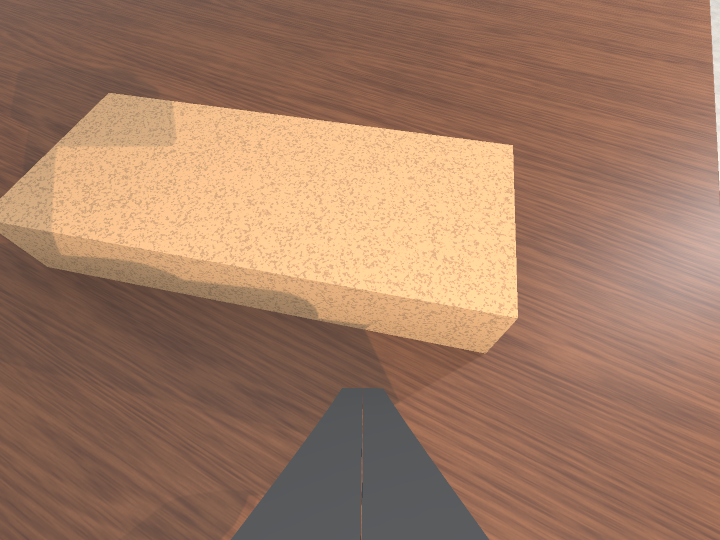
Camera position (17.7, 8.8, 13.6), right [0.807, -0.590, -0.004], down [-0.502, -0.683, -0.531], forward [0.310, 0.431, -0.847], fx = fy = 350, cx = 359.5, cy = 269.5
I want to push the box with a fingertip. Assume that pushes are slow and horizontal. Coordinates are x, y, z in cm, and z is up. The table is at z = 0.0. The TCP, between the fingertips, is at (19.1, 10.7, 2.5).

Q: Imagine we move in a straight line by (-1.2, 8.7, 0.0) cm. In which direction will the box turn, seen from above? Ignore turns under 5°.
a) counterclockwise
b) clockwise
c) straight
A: b
